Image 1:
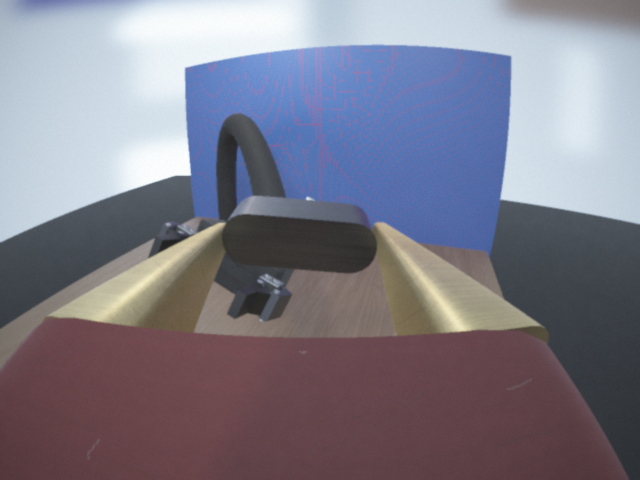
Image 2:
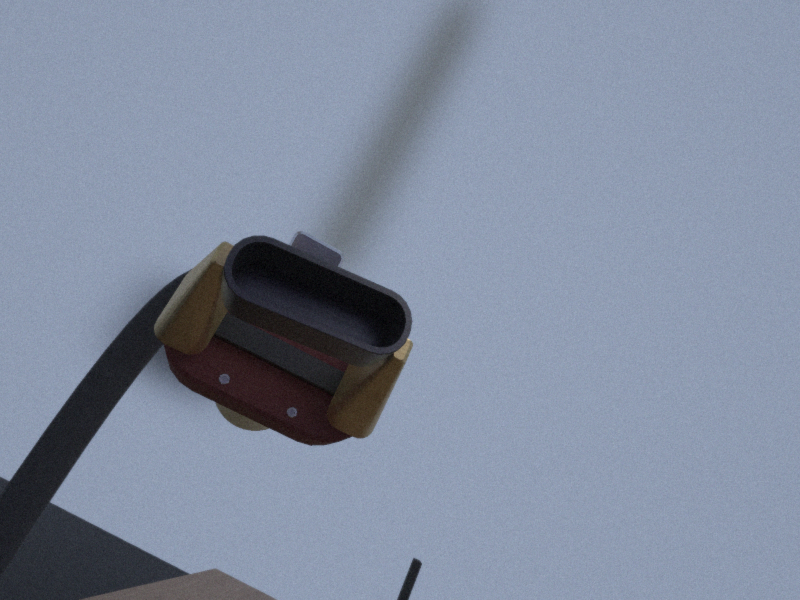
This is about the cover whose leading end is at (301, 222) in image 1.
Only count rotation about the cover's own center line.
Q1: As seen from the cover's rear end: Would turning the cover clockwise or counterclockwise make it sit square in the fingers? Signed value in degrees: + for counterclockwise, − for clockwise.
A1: 5
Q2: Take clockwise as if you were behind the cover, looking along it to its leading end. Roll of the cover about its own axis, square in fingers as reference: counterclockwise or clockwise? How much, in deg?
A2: clockwise, 5°
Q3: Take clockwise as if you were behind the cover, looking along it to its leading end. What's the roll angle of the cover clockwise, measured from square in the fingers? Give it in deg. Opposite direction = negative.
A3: 5
